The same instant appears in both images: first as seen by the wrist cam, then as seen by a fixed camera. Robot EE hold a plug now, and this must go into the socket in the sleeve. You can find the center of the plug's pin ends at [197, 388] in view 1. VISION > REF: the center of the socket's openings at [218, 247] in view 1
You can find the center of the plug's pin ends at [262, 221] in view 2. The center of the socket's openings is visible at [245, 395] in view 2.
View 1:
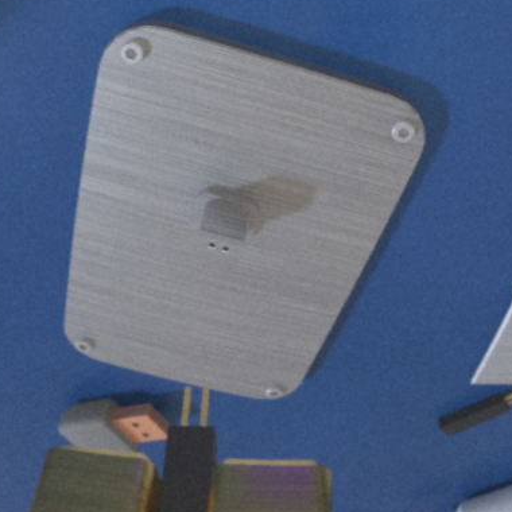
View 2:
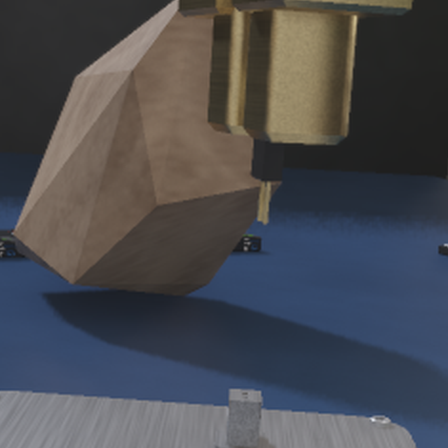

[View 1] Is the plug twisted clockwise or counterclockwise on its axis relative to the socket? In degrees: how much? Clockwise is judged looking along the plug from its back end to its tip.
18.3° counterclockwise
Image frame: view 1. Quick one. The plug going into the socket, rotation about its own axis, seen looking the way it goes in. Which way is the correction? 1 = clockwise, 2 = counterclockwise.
1
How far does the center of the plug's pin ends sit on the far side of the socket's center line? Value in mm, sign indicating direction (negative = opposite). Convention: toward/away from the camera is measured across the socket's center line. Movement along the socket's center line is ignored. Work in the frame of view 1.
-0.5
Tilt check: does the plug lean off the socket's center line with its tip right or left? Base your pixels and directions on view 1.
left
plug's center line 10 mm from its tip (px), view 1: [191, 448]
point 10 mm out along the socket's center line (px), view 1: [212, 286]
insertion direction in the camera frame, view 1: [0.00, -0.49, 0.87]
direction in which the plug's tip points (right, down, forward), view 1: [-0.04, -0.49, 0.87]
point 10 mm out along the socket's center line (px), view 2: [249, 341]
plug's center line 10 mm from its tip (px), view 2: [267, 164]
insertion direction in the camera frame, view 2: [-0.06, 0.97, 0.22]
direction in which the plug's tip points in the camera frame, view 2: [-0.07, 0.96, 0.26]
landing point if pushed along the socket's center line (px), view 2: [248, 395]
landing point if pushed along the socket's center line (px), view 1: [219, 245]
